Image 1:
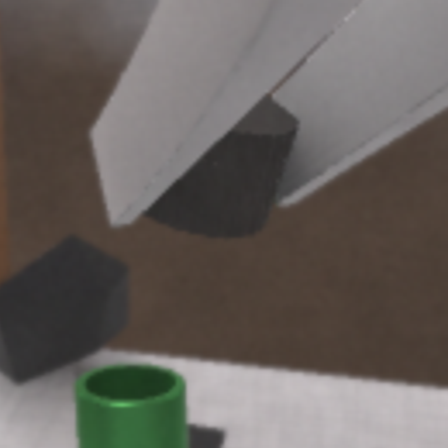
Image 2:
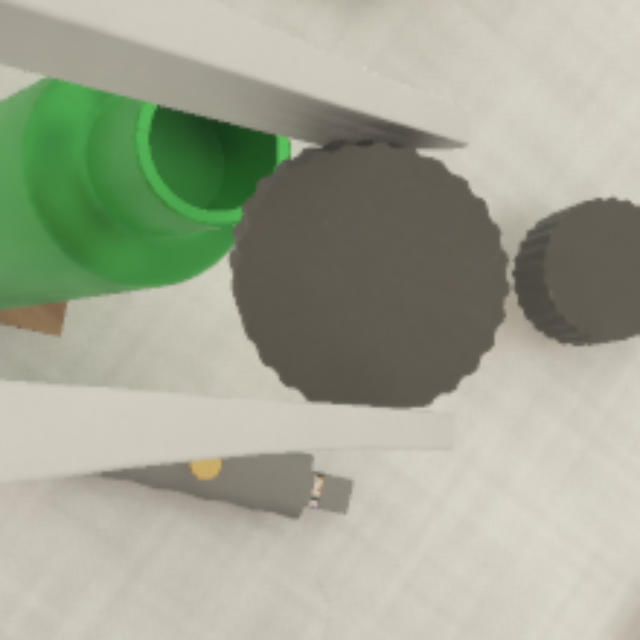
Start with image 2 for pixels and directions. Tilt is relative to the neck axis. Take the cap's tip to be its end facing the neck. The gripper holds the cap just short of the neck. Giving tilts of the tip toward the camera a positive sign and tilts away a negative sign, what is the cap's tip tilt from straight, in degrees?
-19°
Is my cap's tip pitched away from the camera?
Yes.
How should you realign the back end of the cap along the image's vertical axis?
Tilt it up
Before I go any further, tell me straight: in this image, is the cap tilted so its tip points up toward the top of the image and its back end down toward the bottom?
Yes
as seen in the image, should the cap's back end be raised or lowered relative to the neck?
it should be raised.
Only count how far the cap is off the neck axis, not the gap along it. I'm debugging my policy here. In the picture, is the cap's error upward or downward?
Downward
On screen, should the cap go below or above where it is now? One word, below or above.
above
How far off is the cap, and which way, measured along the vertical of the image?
14 mm toward the bottom
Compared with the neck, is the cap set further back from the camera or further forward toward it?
Further back
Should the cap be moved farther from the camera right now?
No
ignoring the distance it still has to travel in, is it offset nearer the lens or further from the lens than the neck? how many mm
further from the lens, 1 mm
